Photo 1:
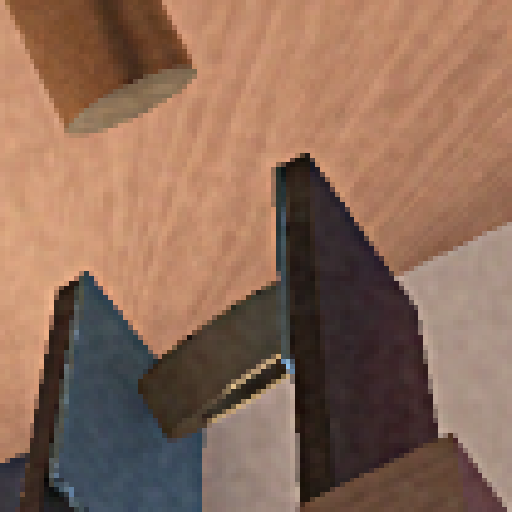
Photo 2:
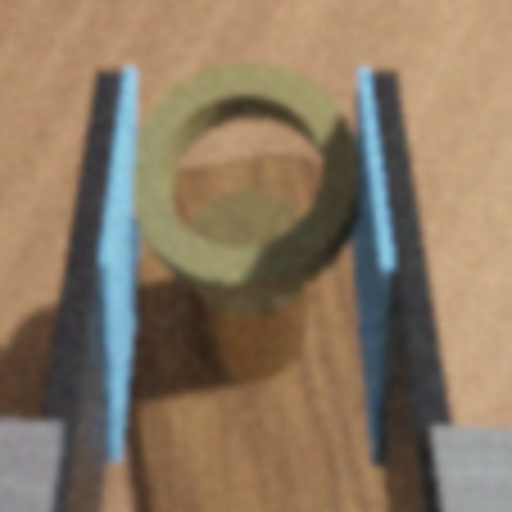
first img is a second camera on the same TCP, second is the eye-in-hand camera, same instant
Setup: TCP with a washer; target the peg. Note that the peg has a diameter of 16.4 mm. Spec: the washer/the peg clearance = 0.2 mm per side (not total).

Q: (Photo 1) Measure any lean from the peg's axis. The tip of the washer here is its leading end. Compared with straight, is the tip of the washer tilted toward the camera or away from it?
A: The tip is tilted 3° away from the camera.
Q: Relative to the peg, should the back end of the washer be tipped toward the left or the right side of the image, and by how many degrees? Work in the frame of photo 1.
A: Toward the left side, 7 degrees
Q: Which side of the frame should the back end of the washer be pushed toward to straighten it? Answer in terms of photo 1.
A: Left
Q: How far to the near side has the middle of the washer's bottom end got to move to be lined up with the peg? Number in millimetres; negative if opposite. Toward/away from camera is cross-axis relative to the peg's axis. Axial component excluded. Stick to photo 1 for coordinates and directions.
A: -2.7
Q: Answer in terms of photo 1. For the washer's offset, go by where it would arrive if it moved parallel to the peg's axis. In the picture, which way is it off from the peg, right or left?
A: left
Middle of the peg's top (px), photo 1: (131, 101)
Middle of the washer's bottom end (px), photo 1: (231, 326)
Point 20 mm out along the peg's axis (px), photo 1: (209, 260)
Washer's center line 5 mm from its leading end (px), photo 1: (257, 365)
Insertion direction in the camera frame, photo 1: [-0.43, -0.88, 0.21]
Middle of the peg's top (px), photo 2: (248, 252)
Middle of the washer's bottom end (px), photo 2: (249, 191)
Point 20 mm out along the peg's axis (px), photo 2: (249, 192)
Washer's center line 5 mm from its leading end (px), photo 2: (243, 174)
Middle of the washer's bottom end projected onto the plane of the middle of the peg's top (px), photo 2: (249, 274)
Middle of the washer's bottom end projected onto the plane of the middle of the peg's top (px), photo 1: (122, 100)
